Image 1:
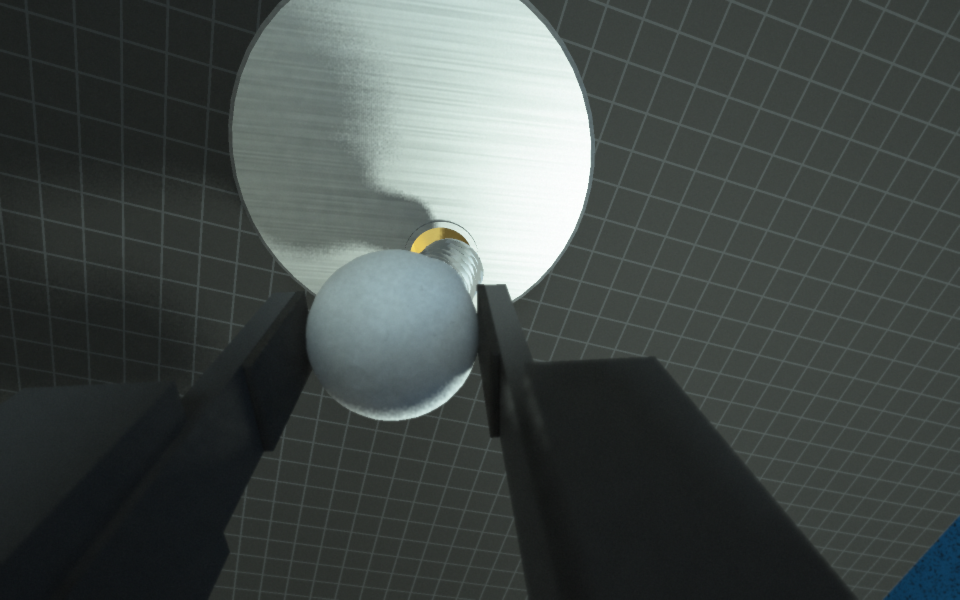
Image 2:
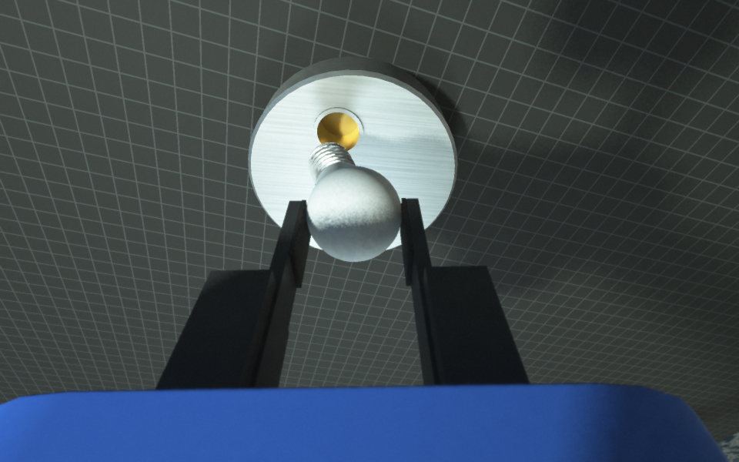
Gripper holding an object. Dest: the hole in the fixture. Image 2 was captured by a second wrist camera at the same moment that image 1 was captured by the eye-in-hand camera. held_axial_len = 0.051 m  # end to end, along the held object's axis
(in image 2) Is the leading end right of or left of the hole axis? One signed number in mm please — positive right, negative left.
-2
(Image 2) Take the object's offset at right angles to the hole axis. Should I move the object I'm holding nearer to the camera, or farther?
I should move it nearer.
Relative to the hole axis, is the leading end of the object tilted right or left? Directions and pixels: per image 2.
left
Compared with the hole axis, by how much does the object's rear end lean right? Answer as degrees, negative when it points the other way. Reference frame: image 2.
17
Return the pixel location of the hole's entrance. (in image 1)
[441, 258]
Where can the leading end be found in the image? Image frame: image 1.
[451, 269]
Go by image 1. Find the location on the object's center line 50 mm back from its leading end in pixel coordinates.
[358, 375]
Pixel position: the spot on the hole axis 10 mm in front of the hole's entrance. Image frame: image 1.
[441, 269]
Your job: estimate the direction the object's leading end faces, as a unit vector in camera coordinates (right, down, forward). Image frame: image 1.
[0.23, -0.38, 0.90]
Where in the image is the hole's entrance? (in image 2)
[338, 133]
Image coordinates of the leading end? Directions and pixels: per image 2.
[328, 161]
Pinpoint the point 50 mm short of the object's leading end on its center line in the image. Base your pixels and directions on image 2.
[368, 242]
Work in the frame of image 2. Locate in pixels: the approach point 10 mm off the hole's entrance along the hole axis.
[336, 143]
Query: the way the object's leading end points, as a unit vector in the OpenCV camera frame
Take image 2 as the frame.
[-0.31, -0.61, 0.73]
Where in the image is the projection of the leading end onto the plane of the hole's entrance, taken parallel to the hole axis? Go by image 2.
[332, 140]
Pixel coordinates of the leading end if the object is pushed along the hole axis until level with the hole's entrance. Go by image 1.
[450, 247]
